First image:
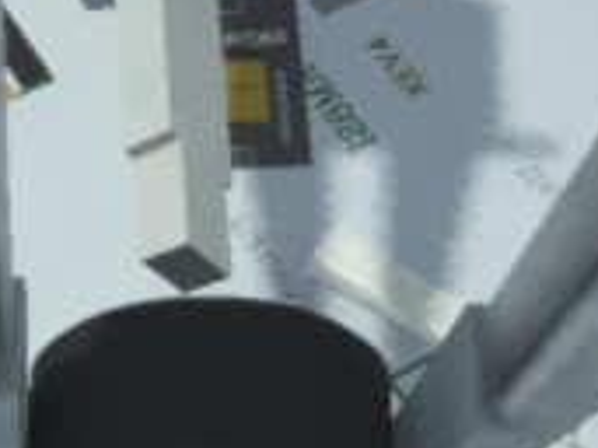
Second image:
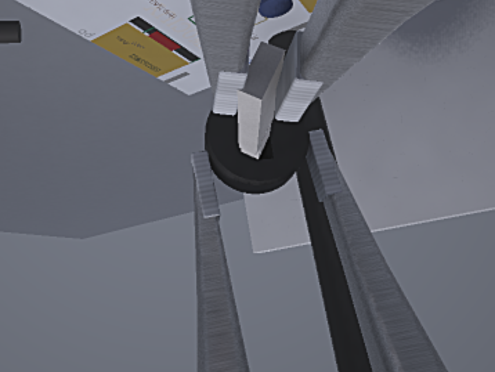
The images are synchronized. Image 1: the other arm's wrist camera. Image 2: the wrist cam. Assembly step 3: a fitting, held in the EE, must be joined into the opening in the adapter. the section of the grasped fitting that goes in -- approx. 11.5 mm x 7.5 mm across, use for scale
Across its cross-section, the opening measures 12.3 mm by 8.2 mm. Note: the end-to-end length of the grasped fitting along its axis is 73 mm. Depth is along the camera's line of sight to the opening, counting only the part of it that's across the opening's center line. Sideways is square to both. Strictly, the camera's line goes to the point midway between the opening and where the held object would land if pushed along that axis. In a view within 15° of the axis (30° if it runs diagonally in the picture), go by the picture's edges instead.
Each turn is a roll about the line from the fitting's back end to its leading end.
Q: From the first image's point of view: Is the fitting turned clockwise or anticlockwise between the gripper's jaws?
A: Anticlockwise
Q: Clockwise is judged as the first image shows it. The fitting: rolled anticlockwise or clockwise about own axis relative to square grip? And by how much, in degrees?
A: Anticlockwise, 20 degrees
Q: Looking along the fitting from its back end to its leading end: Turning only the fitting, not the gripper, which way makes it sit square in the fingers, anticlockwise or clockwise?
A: Anticlockwise
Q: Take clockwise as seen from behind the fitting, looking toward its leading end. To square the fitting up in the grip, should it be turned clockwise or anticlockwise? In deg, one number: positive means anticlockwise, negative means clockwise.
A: 20
